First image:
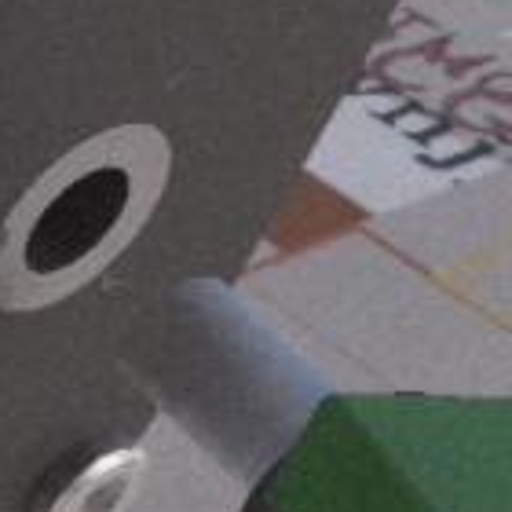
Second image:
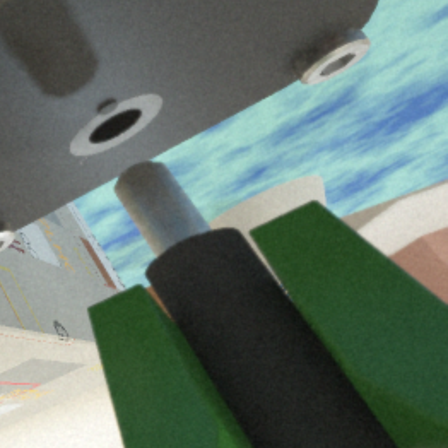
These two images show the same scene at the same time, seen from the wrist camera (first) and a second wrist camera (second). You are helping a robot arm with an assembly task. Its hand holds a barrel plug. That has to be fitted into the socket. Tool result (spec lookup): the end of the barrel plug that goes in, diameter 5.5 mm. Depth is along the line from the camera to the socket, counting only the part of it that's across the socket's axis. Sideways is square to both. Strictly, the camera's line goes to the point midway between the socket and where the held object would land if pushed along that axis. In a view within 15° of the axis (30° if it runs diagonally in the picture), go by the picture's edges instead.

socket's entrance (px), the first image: (76, 220)
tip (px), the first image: (158, 316)
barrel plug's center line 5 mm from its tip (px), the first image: (235, 386)
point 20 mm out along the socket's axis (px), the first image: (443, 495)
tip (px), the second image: (135, 173)
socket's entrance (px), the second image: (114, 126)
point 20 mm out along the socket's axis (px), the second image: (218, 278)
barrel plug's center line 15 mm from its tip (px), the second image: (214, 288)
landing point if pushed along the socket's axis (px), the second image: (105, 128)
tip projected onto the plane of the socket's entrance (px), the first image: (57, 239)
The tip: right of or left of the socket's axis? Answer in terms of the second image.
left
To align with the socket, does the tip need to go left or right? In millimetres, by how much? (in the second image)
1 mm right
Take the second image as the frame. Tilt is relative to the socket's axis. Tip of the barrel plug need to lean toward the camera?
Yes
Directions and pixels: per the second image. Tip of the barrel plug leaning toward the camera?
No
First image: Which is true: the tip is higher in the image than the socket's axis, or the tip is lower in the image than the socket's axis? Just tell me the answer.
lower
